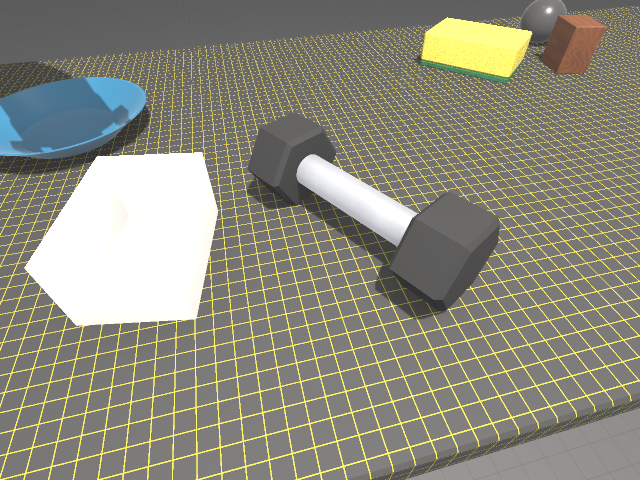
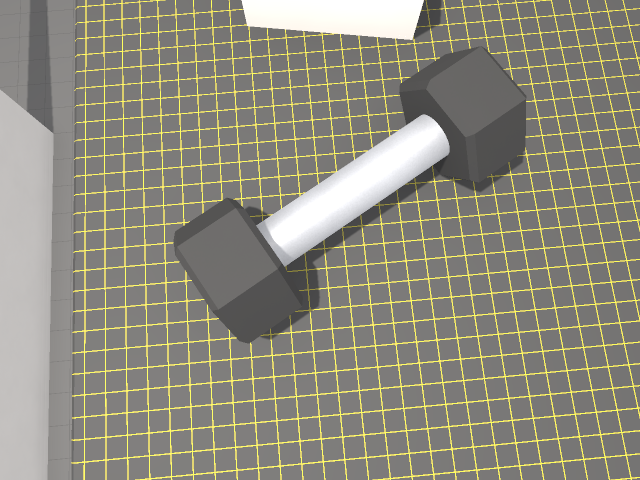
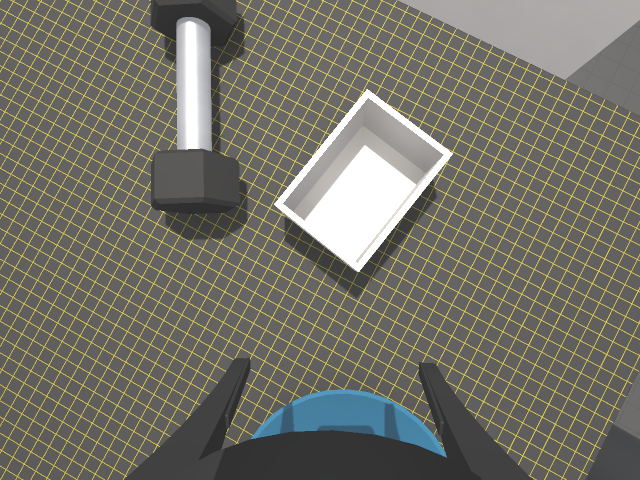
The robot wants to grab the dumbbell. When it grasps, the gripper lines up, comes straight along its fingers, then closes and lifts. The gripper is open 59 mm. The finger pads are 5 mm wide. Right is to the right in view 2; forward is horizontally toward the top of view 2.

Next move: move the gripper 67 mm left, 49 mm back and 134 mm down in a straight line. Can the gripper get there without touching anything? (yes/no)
no

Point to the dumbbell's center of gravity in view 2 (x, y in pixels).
[353, 190]
